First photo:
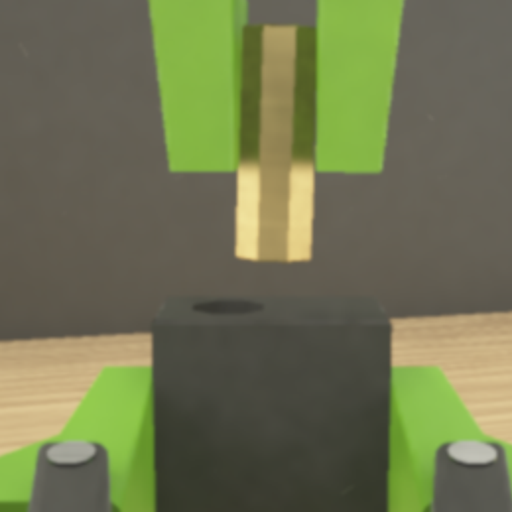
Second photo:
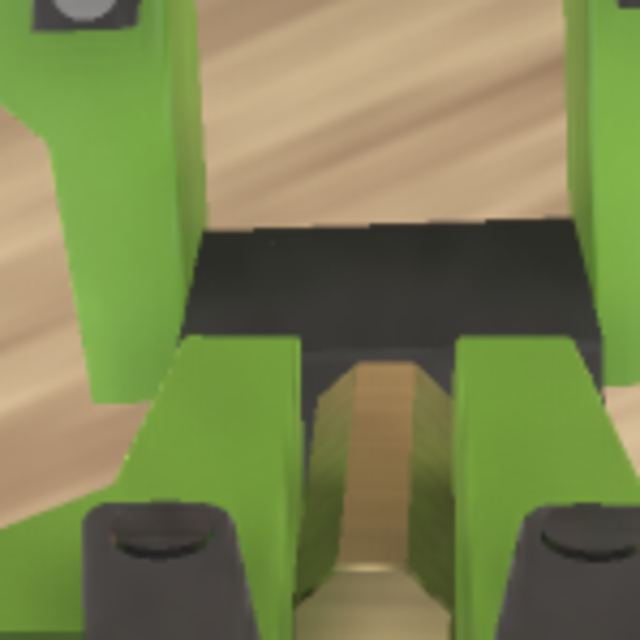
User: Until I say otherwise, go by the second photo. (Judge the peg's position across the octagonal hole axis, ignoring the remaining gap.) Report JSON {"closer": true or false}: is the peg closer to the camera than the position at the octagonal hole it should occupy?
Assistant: {"closer": true}

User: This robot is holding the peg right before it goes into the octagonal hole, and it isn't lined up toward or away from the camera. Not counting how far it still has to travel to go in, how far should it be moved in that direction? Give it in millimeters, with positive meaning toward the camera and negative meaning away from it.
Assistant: -6.5 mm

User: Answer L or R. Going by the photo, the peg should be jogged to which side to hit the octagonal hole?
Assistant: R

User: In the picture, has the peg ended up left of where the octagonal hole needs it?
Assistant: Yes

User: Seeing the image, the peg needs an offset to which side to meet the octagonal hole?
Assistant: The right

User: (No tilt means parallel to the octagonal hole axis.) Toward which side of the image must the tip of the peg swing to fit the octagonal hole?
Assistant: Left
